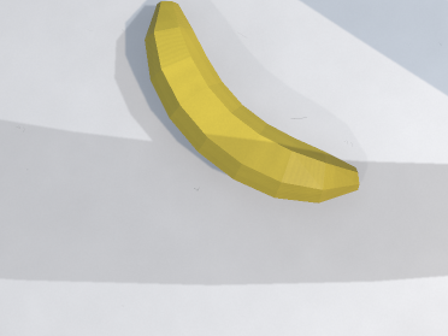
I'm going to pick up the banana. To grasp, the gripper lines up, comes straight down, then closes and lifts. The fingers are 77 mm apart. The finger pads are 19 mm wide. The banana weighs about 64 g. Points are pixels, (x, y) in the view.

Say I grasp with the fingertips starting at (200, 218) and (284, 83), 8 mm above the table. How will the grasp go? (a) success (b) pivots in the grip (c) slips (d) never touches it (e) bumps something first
a
